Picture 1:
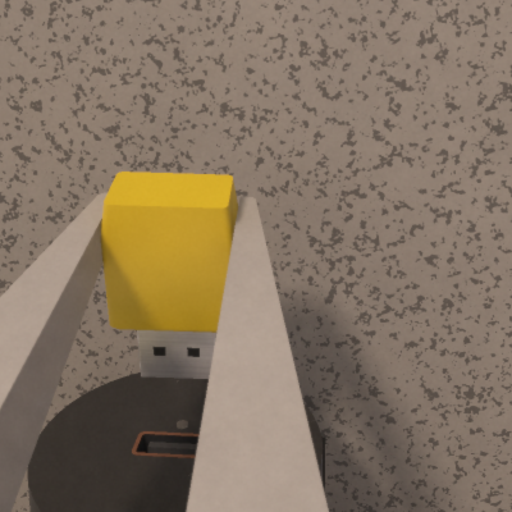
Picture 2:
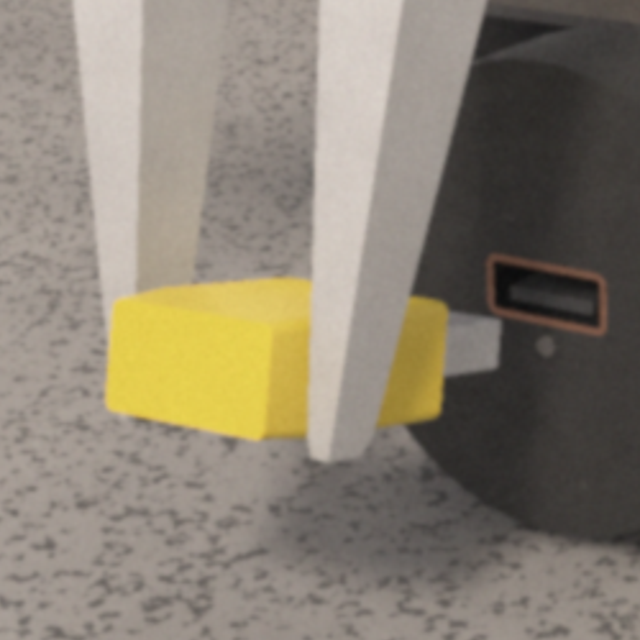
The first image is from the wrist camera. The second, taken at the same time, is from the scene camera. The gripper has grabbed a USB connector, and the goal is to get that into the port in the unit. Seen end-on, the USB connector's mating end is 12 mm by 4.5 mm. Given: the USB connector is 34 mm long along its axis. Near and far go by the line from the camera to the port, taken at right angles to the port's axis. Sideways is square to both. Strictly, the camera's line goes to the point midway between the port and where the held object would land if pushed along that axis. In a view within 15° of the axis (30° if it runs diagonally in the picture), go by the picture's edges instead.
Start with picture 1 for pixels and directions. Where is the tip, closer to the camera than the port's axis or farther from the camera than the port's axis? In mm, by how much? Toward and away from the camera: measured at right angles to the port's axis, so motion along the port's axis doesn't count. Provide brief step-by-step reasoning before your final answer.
Picture 1: tip at (180, 368), port at (175, 444)
Picture 2: tip at (447, 335), port at (546, 294)
Let g be the gap along the axis, d the offset away from picture 1's camera, and s the offset to the right in picture 1
s ≈ 1.0 mm
In picture 1 it looks 11.2 mm out along the axis: 0.82 g + 0.58 d = 11.2
In picture 2 it looks -0.9 mm across the axis (down is positive): 0.94 d - 0.33 s = -0.9
Solving: g = 14.1 mm, d = -0.6 mm
=> closer, 0.6 mm

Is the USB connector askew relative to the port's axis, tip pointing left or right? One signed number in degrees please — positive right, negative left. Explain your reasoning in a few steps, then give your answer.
Tip at (180, 368)
30 mm back along its center line: (171, 210)
If it were straight, that would be at (175, 190)
The difference has a component of 4.8 px left
At about 6.83 px/mm, that's 4.8 / 6.83 = 0.7 mm
Its rear end leans asin(0.7 / 30) = 1° that way, so its tip points right
=> 1

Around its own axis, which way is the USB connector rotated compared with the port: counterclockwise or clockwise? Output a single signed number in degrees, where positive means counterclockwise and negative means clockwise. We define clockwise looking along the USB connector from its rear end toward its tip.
3

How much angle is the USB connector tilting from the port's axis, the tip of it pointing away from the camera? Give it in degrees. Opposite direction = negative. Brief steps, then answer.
If it were straight, the USB connector would be seen about 60° from end-on
It's seen about 46° from end-on
Its rear end leans 60 - 46 = 14° closer to the camera, so its tip points farther from the camera
=> 14
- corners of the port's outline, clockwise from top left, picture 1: (142, 433), (215, 437), (210, 456), (135, 452)
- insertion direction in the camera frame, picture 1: [-0.01, 0.98, 0.20]
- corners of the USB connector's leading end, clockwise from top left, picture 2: (398, 302), (502, 319), (498, 369), (394, 351)
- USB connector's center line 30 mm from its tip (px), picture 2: (218, 364)
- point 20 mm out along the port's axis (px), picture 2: (418, 362)
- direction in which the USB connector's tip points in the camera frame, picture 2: [0.48, 0.03, 0.87]
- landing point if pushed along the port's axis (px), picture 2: (536, 289)
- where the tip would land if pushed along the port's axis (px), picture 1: (182, 446)

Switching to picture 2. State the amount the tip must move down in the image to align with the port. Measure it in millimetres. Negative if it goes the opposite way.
0.9

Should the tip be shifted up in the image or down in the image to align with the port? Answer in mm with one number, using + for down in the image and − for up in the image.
0.9
